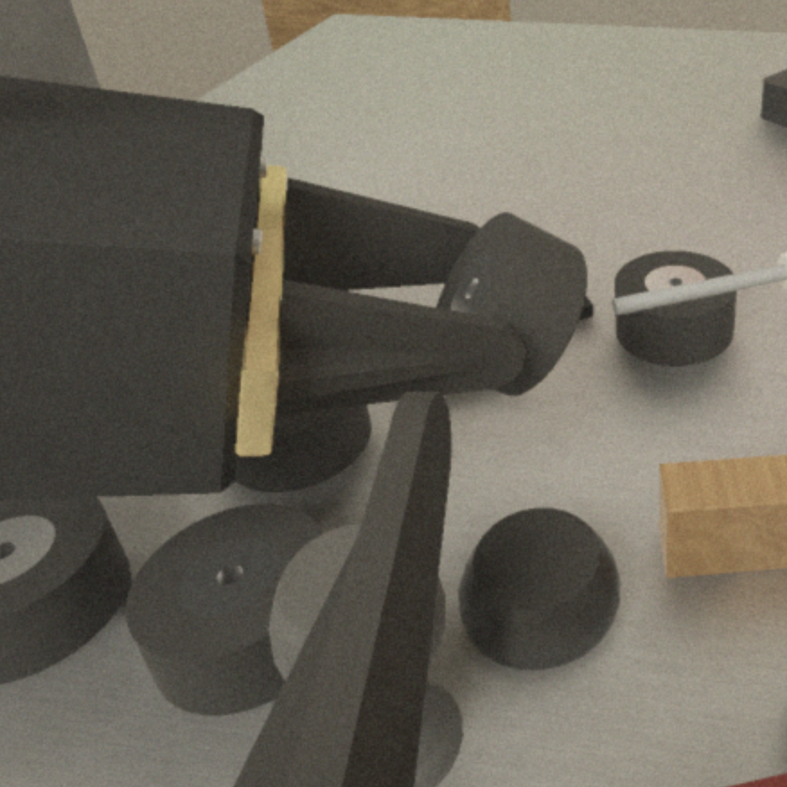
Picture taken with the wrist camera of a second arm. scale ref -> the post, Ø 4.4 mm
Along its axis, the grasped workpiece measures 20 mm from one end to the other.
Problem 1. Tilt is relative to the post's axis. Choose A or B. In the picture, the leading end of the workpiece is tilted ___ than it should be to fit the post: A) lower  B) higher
A
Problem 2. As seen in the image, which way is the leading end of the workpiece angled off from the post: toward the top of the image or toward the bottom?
bottom
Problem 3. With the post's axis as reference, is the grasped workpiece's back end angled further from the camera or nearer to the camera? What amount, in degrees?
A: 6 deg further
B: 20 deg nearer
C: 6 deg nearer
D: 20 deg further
B
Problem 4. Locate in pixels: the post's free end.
x=614, y=307
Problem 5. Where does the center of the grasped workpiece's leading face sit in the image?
x=541, y=319
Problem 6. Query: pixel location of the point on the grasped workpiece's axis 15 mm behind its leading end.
x=490, y=296
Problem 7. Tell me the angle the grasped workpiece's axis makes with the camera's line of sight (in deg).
65 deg
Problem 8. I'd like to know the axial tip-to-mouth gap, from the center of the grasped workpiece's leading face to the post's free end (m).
0.020 m
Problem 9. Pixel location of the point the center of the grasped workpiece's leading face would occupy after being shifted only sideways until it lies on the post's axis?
x=540, y=322
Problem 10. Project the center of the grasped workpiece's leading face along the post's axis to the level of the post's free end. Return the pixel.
x=615, y=304
